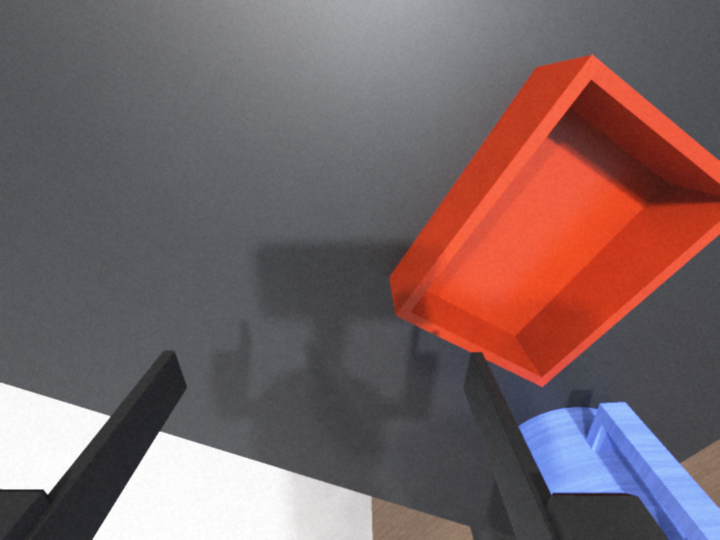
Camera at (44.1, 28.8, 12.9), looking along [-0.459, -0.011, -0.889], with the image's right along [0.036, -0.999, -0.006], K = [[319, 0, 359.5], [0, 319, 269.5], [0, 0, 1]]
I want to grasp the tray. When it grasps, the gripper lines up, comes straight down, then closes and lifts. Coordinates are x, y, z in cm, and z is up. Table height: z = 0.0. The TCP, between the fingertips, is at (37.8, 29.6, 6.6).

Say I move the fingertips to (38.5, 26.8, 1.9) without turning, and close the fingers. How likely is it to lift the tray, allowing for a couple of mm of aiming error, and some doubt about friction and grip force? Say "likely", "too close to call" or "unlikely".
likely

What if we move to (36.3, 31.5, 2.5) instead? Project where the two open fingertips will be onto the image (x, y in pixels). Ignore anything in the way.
(192, 320) and (382, 321)

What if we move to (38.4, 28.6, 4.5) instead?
(242, 306) and (482, 306)
